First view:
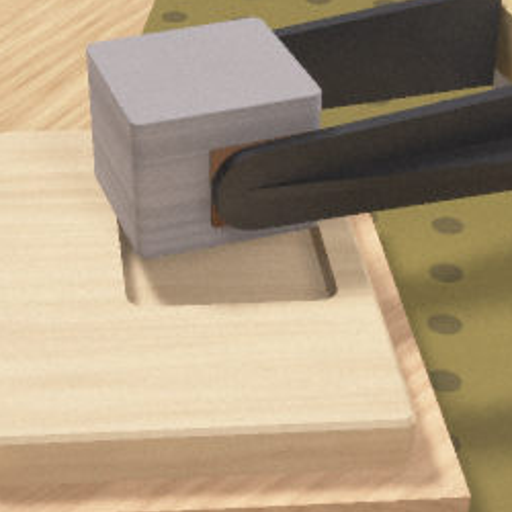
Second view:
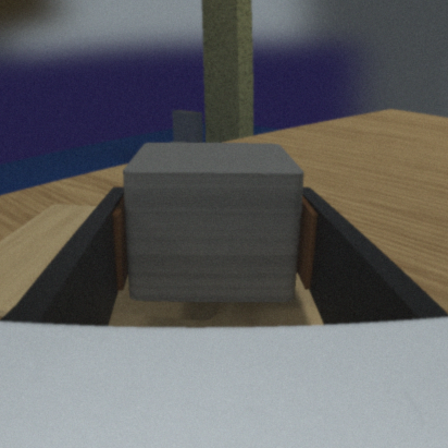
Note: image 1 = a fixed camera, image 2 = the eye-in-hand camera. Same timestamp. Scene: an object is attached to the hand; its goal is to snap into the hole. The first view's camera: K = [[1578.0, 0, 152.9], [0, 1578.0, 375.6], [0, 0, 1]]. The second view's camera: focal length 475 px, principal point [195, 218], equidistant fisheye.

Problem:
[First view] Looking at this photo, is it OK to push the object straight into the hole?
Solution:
Not yet. Swing the object's top 3° to the right, pivoting on its lower end. Twist it 11° clockwise, as seen from its top. Shift the object 6 mm to the right and 20 mm nearer to the camera. Then slide it straight in.
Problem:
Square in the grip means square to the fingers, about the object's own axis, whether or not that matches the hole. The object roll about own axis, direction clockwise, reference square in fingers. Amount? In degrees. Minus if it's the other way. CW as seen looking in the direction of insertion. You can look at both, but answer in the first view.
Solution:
1
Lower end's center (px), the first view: [203, 198]
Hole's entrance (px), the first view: [222, 245]
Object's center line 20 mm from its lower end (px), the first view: [201, 135]
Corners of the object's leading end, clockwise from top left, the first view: [92, 171], [259, 142], [321, 227], [139, 261]
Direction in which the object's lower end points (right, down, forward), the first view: [0.04, 0.80, 0.60]
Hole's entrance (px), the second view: [152, 272]
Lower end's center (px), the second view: [211, 268]
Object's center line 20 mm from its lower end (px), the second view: [212, 213]
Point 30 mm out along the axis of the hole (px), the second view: [146, 192]
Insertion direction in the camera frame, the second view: [0.03, 0.94, 0.35]
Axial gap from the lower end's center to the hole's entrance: 2 mm
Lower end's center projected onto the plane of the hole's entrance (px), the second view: [211, 273]
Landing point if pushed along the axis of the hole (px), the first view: [202, 205]
